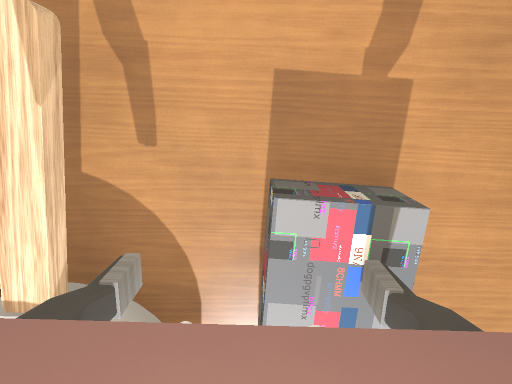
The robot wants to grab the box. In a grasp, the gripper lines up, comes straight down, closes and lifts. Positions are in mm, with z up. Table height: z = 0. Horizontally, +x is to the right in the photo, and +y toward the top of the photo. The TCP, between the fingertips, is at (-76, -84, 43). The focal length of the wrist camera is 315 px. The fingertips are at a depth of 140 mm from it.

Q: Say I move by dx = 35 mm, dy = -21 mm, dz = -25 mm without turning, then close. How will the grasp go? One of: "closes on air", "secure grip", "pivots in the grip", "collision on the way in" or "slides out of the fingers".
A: secure grip

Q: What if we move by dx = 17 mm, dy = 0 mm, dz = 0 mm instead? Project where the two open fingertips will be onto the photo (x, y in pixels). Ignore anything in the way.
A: (180, 269) and (400, 275)

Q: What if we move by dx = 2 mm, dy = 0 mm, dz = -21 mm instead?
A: (161, 249) and (353, 254)
